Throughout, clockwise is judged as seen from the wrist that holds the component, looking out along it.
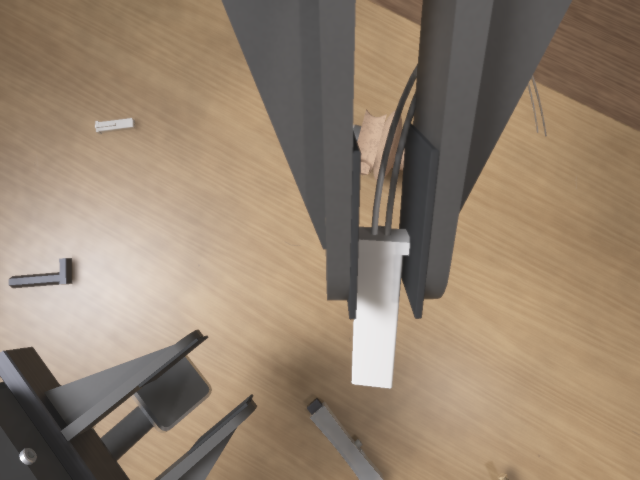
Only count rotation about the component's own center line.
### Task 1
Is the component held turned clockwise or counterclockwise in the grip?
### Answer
clockwise
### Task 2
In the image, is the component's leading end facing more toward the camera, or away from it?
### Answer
away
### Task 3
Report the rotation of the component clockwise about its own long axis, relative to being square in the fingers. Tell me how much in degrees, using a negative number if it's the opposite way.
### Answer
10
